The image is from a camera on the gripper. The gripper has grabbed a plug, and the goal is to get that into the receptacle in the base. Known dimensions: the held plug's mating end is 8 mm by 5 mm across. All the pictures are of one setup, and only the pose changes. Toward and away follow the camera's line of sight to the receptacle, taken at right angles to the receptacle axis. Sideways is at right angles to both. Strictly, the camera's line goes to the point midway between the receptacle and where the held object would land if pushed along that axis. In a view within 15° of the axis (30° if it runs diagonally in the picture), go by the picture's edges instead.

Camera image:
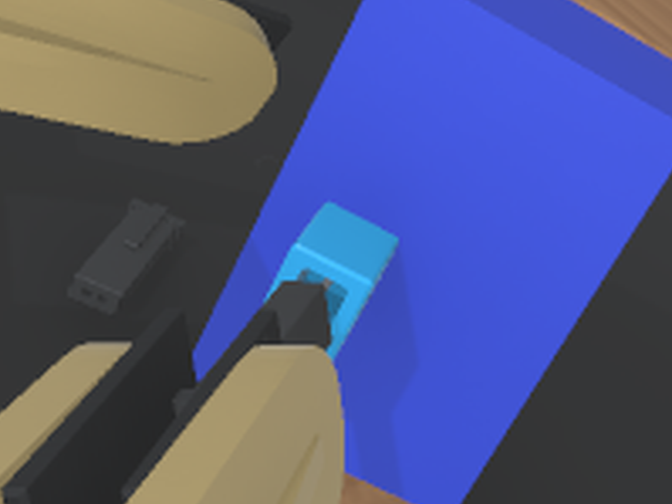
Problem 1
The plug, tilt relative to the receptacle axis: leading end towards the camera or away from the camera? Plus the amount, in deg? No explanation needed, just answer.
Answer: 1° away

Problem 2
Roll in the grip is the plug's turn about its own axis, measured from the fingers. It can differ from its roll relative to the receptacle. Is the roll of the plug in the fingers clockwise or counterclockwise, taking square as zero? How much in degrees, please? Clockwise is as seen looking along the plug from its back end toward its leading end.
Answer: 0°

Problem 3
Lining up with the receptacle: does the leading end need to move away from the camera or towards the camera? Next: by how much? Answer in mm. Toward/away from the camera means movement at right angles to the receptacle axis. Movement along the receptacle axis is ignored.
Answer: 0 mm
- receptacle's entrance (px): (311, 306)

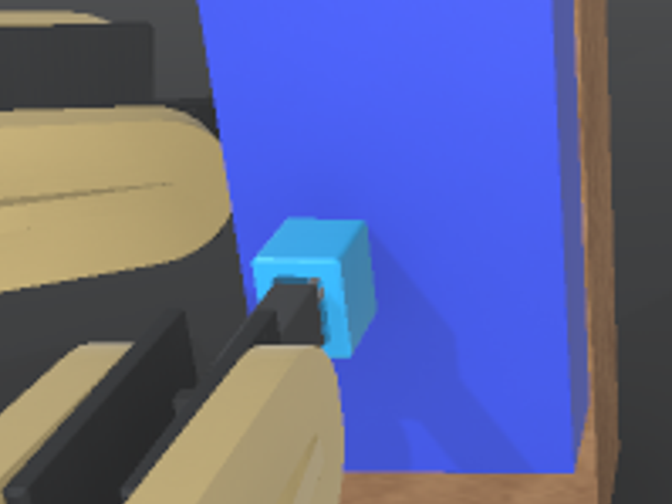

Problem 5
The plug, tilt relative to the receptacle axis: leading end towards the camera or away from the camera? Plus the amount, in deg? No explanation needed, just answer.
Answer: 0°

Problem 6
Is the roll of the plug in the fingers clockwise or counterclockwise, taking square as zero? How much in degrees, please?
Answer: 0°

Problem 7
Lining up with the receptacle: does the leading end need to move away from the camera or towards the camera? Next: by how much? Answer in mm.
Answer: 0 mm

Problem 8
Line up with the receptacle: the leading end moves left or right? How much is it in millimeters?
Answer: 0 mm
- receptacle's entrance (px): (301, 310)

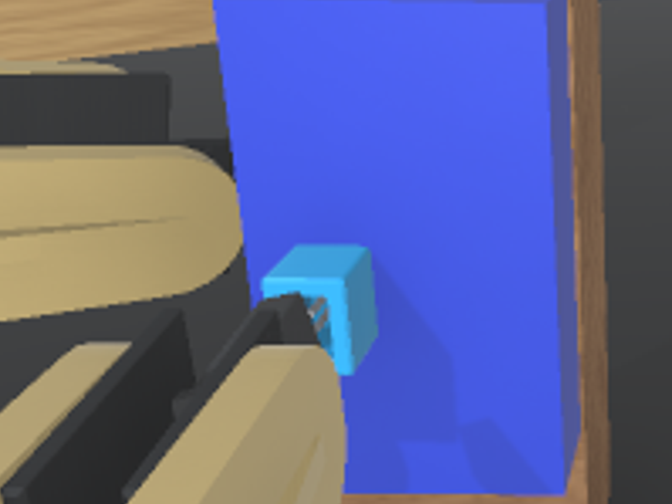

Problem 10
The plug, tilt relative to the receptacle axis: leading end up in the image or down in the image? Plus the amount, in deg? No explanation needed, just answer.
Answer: 0°

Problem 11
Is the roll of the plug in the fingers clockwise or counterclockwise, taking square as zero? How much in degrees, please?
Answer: 13° counterclockwise

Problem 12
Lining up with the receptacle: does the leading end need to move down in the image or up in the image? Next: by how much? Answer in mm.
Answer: 4 mm down

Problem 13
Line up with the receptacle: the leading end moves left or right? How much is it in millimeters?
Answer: 1 mm left
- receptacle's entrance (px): (307, 329)
